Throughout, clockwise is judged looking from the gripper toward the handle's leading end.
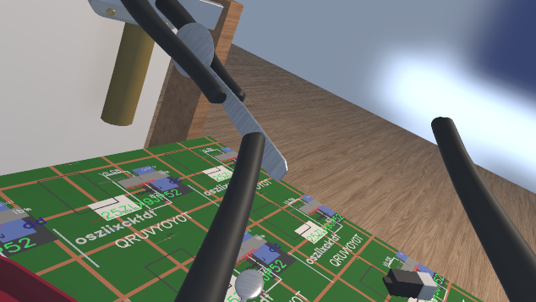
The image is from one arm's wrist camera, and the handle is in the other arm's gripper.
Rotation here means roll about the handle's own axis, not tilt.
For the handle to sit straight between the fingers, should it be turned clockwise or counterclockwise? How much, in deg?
Clockwise, 15 degrees
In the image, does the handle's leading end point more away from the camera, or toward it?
Toward
